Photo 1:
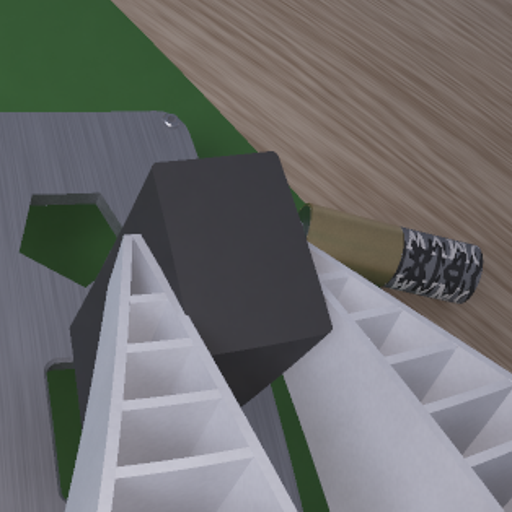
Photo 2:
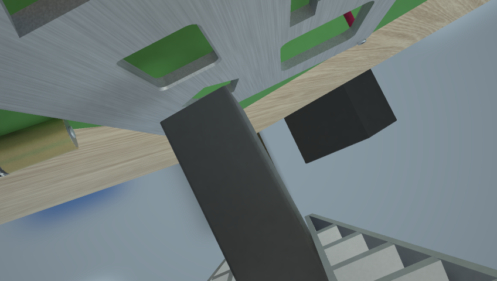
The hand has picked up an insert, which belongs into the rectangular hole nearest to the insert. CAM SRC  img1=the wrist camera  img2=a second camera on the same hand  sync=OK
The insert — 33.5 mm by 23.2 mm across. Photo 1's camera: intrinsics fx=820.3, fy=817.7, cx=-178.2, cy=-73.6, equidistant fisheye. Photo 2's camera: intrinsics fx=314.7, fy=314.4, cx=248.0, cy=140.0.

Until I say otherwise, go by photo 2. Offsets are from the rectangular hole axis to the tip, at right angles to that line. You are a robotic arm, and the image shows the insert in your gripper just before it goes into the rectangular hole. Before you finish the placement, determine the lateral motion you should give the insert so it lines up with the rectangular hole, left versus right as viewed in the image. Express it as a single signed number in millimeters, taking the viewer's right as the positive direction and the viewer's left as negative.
-2 mm
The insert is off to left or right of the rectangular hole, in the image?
Right
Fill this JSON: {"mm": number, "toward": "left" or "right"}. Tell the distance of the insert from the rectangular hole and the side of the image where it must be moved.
{"mm": 2, "toward": "left"}
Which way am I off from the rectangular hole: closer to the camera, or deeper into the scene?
Deeper into the scene.
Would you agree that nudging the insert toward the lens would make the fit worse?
No
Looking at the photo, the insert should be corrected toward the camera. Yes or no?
Yes
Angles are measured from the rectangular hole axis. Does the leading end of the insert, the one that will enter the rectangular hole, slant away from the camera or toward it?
away
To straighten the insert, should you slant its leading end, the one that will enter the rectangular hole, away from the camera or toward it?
toward
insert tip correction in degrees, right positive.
3
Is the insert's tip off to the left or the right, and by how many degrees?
The left, 3°
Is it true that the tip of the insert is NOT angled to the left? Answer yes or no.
no
